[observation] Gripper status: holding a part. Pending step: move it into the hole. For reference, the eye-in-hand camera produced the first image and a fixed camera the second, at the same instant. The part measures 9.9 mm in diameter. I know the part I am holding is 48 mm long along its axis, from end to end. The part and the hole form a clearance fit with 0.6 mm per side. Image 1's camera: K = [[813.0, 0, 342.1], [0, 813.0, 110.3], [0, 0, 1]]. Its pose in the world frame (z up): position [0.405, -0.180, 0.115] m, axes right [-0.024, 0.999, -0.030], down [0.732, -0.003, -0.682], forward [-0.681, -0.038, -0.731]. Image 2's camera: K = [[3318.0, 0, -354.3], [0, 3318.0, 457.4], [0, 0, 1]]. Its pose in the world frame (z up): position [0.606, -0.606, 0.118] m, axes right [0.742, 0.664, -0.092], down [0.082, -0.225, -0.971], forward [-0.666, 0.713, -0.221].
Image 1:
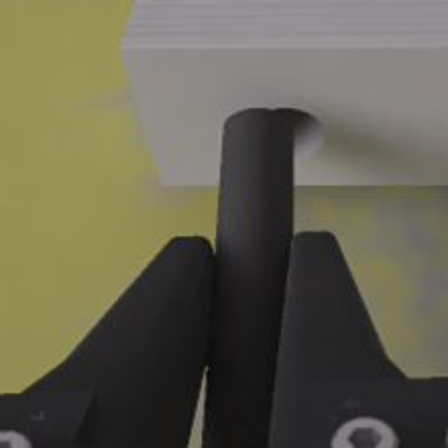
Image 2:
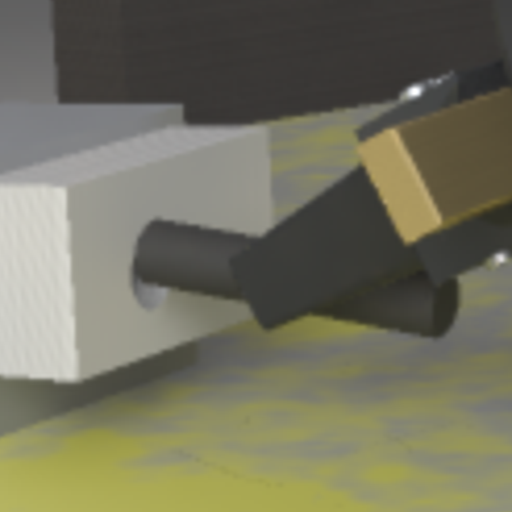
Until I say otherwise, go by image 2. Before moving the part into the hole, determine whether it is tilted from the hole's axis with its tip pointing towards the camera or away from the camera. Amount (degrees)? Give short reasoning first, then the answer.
Tip at (149, 250)
30 mm back along its center line: (329, 283)
If it were straight, that would be at (325, 259)
The difference has a component of 8.0 px away from the camera
At about 3.59 px/mm, that's 8.0 / 3.59 = 2.2 mm
Its back end leans asin(2.2 / 30) = 4° that way, so its tip points towards the camera
Answer: 4° towards
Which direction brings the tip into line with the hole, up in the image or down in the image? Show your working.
Tip at (149, 250), hole at (151, 273)
Gap along the axis ≈ 2.2 mm
Pushed straight in, it lands at (136, 250)
Its miss has a component of 22.8 px up in the image
Scale that way ≈ 6.66 px/mm
Offset = 22.8 / 6.66 = 3.4 mm
Answer: Down
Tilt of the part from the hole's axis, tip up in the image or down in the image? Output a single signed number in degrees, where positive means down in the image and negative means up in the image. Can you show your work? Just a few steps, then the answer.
Tip at (149, 250)
30 mm back along its center line: (329, 283)
If it were straight, that would be at (325, 259)
The difference has a component of 24.4 px down in the image
At about 6.97 px/mm, that's 24.4 / 6.97 = 3.5 mm
Its back end leans asin(3.5 / 30) = 7° that way, so its tip points up in the image
Answer: -7
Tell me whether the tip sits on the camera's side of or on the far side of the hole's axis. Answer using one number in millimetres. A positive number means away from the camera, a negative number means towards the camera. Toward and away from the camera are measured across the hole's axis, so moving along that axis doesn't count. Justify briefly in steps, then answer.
Image 2: tip at (149, 250), hole at (151, 273)
Image 1: tip at (259, 125), hole at (287, 133)
Let g be the gap along the axis, d the offset away from image 2's camera, and s the offset downward in image 2
s ≈ -3.4 mm
In image 2 it looks -0.6 mm out along the axis: 0.84 g + 0.55 d = -0.6
In image 1 it looks -4.1 mm across the axis (right is positive): 1.0 d - 0.07 s = -4.1
Solving: g = 2.1 mm, d = -4.3 mm
Answer: -4.3
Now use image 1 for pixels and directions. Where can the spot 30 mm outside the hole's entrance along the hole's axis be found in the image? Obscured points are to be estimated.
(270, 321)
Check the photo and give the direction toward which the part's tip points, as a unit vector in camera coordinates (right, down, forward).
[-0.03, -0.81, 0.58]
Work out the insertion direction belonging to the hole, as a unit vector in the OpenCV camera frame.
[0.02, -0.73, 0.68]
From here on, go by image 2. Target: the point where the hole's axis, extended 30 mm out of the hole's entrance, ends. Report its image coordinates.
(325, 282)
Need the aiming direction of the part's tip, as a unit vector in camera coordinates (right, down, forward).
[-0.78, -0.20, 0.60]
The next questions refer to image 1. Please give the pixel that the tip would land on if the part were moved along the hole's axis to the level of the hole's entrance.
(260, 113)
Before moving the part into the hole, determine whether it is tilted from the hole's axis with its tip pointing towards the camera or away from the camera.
Towards
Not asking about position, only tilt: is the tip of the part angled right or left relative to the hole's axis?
Left
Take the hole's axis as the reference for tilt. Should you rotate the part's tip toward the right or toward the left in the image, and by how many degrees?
Toward the right, 4°
